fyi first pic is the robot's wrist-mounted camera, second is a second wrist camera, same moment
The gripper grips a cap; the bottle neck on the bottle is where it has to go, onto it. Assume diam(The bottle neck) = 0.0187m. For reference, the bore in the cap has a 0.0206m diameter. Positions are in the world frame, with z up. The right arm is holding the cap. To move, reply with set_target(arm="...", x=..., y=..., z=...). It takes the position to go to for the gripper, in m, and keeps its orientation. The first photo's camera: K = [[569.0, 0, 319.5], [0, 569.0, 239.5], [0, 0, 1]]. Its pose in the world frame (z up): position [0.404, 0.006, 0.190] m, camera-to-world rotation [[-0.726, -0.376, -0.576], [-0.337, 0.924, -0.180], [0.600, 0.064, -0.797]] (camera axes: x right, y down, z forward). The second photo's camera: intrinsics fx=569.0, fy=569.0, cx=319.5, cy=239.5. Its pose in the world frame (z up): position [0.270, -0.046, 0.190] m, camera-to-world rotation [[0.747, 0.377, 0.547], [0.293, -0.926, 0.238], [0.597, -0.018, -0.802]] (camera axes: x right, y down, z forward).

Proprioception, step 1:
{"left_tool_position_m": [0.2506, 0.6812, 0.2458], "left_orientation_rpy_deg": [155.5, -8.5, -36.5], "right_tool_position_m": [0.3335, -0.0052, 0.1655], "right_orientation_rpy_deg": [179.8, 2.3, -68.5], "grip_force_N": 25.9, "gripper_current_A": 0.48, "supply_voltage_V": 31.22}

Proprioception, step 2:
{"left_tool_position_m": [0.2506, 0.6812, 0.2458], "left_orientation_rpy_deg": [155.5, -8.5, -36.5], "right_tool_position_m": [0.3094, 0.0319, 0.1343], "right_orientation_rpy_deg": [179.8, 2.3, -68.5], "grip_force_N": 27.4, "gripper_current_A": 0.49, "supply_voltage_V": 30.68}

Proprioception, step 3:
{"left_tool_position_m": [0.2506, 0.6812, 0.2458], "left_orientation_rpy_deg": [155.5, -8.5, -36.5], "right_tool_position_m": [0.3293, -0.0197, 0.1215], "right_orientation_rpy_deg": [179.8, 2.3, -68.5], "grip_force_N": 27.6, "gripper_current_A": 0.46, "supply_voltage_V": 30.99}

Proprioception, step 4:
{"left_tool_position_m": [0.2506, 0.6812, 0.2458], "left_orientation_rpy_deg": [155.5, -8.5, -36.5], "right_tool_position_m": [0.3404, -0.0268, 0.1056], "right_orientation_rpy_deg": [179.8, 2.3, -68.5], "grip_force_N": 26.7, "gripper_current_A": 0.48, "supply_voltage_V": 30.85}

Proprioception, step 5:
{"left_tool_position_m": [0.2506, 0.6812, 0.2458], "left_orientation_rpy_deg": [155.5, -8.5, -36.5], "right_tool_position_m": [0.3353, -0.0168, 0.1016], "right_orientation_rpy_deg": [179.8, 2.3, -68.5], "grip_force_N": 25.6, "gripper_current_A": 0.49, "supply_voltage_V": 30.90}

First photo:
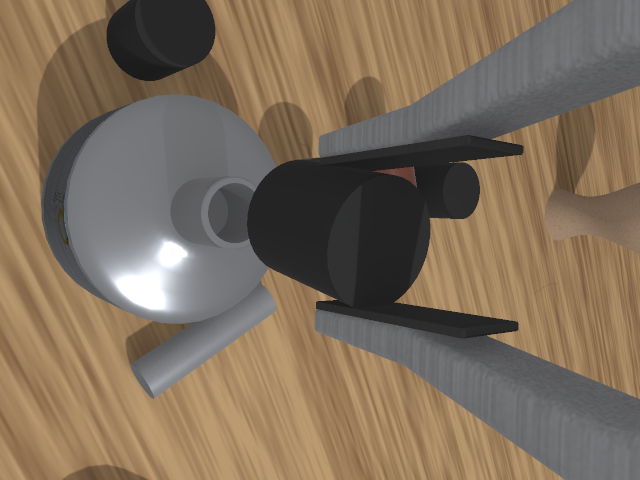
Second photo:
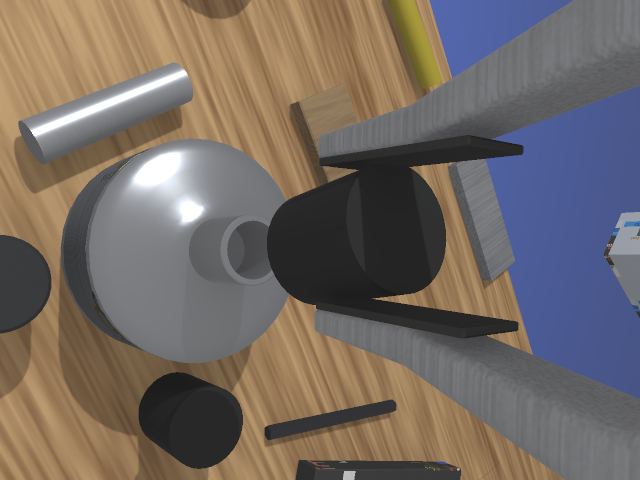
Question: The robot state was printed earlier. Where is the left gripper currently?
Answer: [0.2506, 0.6812, 0.2458]

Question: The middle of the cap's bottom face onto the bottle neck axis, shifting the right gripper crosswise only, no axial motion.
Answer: set_target(arm="right", x=0.3355, y=-0.0169, z=0.1016)
